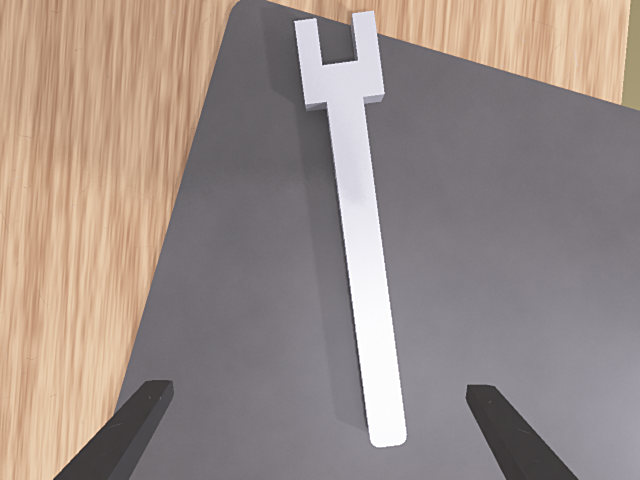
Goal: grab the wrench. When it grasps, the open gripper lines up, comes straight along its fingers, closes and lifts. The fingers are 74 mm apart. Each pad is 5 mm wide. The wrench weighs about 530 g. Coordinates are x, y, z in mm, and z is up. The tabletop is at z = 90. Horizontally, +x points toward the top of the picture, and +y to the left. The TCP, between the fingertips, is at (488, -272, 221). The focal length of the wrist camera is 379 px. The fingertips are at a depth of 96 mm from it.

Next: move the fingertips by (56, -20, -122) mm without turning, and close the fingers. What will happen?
It's held firmly, and lifts cleanly.

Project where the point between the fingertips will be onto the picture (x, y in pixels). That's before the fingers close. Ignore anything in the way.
(355, 205)

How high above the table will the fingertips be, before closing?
9 mm

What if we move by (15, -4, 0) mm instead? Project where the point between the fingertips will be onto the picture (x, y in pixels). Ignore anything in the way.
(334, 329)

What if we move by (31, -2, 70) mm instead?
(338, 348)

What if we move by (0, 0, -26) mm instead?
(320, 356)

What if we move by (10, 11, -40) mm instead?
(288, 316)

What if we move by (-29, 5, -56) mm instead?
(308, 405)

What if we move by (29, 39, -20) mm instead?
(191, 267)
